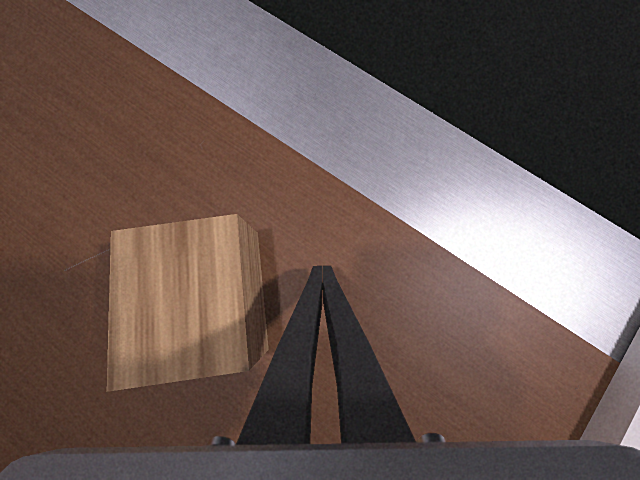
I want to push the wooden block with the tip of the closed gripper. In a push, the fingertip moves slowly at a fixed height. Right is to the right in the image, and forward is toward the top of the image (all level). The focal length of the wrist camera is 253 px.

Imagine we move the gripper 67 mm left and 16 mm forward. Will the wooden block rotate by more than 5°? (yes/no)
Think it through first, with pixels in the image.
The push goes from [322, 276] to [209, 248].
In the image, it goes mostly left.
The center of mass is at [197, 296].
The push's line passes above the center of mass.
Pushing left, above the center of mass, turns it counterclockwise.
Answer: yes
